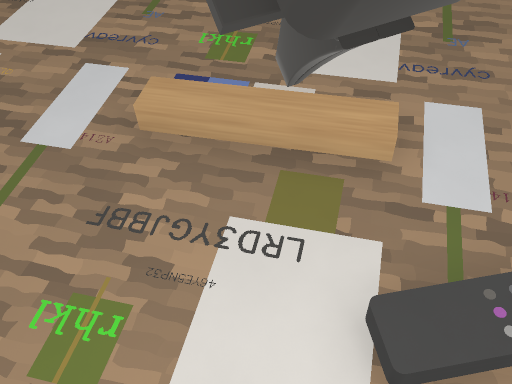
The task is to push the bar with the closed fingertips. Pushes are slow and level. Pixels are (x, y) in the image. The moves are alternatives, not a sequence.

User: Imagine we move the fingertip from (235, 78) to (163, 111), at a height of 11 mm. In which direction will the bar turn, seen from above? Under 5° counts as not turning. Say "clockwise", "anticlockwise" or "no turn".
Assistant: anticlockwise

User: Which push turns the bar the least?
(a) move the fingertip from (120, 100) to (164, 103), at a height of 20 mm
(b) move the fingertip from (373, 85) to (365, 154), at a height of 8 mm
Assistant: (a)

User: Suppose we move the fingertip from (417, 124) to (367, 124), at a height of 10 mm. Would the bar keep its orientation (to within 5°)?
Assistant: Yes.
